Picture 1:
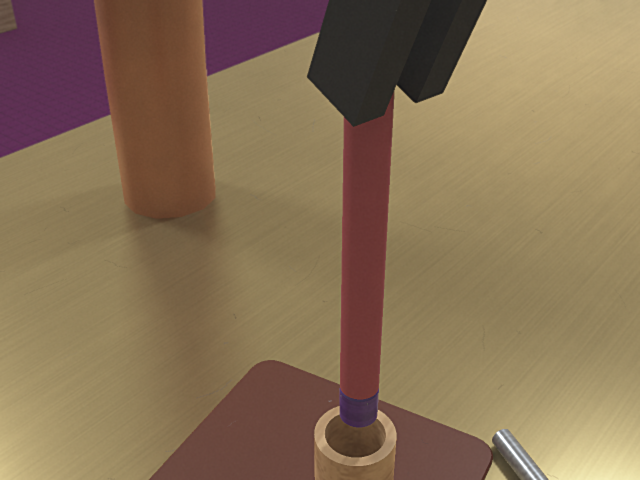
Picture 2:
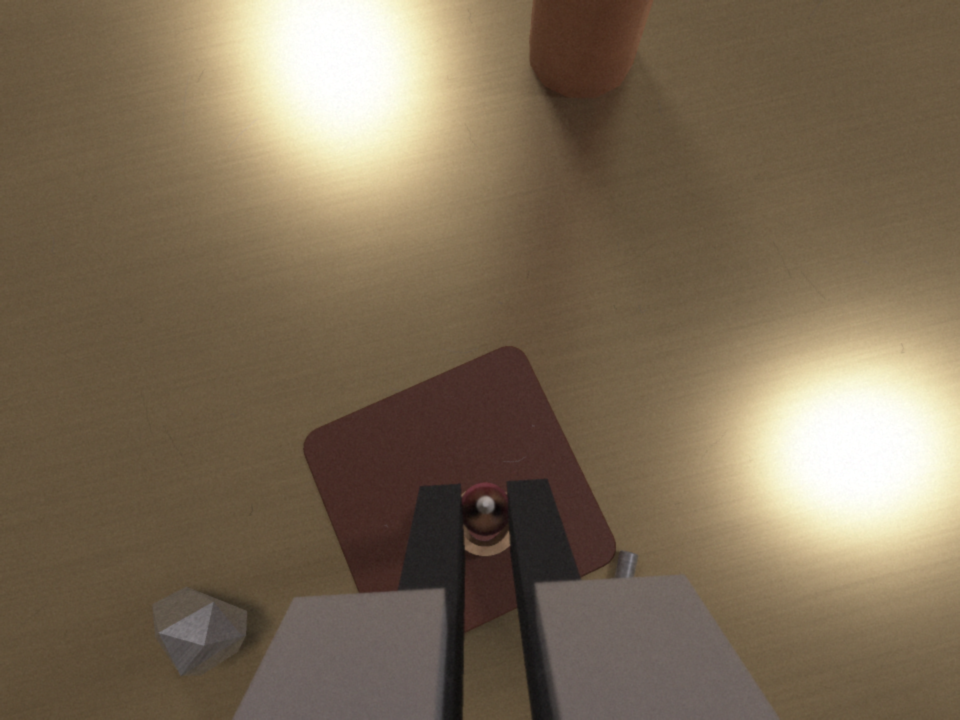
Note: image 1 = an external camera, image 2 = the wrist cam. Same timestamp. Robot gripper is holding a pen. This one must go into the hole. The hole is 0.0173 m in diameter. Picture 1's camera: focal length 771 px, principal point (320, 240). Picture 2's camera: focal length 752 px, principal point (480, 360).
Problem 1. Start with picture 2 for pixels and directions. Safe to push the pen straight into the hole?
Yes. It's lined up and straight, so push it straight in.
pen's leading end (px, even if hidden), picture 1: (358, 415)
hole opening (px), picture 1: (355, 433)
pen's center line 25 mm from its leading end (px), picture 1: (360, 346)
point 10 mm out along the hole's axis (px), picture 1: (356, 408)
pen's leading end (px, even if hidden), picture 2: (483, 524)
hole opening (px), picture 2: (485, 520)
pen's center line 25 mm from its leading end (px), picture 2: (484, 521)
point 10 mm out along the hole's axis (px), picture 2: (485, 519)
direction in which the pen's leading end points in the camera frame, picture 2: [0.00, 0.24, 0.97]
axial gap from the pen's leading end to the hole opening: 9 mm
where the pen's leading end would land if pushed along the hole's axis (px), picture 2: (483, 525)
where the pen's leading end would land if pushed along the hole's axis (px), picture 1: (357, 437)
